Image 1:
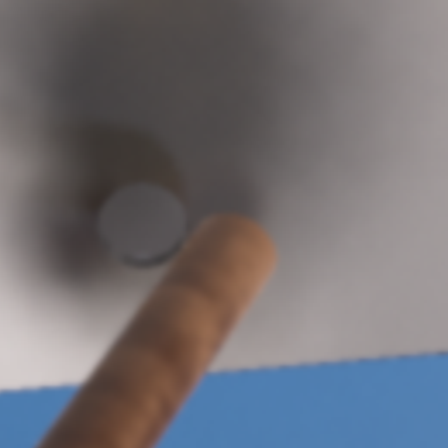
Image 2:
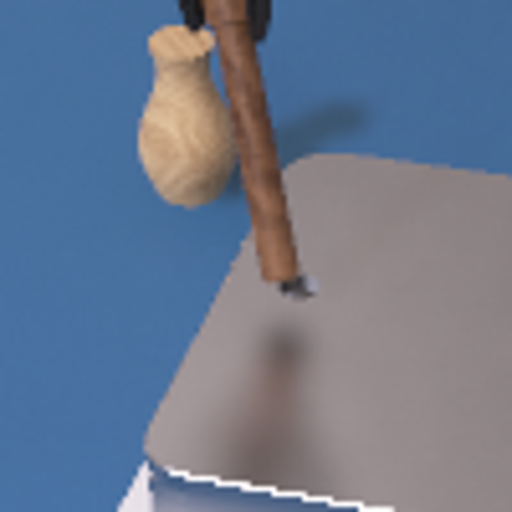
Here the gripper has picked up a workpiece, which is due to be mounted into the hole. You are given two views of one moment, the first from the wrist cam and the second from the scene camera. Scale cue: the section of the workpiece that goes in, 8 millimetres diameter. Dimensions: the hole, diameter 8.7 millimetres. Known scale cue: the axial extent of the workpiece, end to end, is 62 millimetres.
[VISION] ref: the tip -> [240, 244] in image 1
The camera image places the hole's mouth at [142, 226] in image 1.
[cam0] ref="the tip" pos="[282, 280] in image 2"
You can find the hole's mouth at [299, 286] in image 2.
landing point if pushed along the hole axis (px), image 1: [237, 223]

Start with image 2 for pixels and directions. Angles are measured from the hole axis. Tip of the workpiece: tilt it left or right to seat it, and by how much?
Left by 8°

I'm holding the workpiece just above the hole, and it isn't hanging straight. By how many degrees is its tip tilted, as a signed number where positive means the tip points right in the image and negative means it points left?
8°
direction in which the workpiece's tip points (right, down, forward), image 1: [0.47, -0.55, 0.69]
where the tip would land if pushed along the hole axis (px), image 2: [284, 312]
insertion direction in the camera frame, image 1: [0.10, -0.28, 0.96]

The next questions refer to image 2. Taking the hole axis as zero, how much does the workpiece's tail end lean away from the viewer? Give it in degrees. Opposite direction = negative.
30

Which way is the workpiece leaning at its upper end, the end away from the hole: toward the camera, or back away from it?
Back away from it
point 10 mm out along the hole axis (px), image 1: [140, 253]
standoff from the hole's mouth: 7.7 mm
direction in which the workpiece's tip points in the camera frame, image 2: [0.18, 0.97, -0.18]
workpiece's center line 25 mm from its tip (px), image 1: [125, 405]

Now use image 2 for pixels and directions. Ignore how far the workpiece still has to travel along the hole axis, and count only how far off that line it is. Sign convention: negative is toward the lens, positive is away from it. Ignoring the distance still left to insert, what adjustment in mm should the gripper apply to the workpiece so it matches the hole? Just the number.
8.5

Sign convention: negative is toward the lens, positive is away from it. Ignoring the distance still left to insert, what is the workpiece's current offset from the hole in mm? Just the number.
-8.5

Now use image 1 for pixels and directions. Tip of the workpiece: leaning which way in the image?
Right

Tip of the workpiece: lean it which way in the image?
Left
